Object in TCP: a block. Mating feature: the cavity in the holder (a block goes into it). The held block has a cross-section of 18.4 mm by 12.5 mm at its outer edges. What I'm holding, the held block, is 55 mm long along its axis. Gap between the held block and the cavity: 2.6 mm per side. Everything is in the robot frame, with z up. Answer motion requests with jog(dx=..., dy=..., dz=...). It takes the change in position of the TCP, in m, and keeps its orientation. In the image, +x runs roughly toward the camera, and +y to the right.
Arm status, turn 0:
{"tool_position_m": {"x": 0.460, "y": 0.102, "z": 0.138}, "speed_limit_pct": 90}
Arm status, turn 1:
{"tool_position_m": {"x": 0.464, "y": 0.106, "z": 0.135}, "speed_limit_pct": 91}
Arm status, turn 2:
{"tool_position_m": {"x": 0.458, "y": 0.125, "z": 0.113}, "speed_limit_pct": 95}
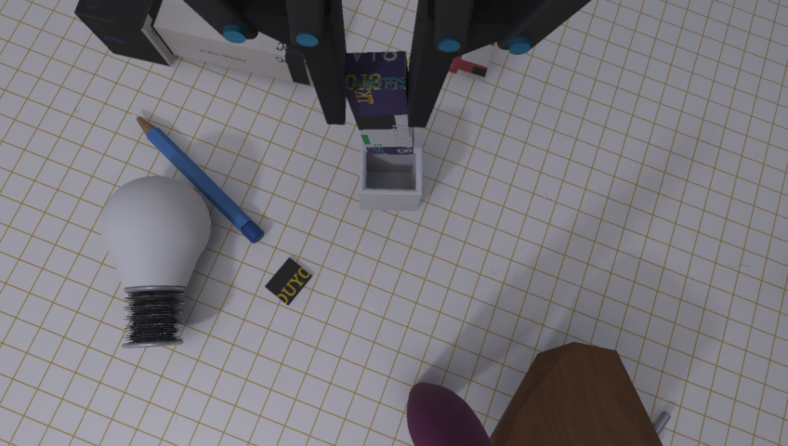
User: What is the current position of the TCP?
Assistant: {"x": 0.458, "y": 0.125, "z": 0.113}

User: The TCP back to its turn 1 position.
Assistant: jog(dx=0.006, dy=-0.019, dz=0.022)

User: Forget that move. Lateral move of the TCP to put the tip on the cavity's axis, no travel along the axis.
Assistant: jog(dx=0.003, dy=0.001, dz=0.000)
